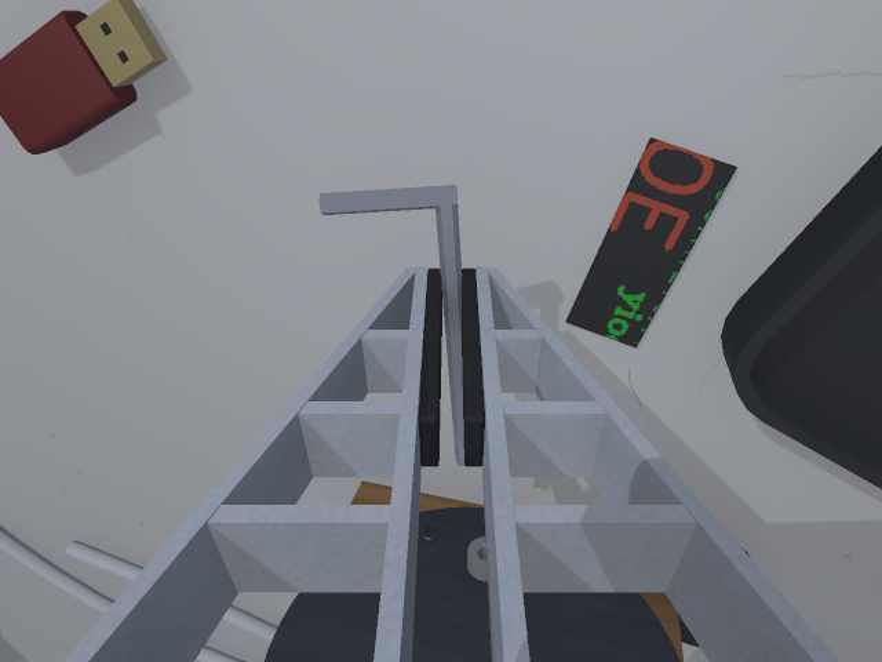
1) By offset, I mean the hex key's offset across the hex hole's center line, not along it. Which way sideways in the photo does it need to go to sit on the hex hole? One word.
right
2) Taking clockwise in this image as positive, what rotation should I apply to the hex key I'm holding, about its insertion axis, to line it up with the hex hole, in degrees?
+13°
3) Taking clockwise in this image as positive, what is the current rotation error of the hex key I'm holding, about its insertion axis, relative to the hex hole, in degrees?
-13°
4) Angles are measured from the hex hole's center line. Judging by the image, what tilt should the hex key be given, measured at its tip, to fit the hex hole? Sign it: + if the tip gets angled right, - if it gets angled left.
-5°
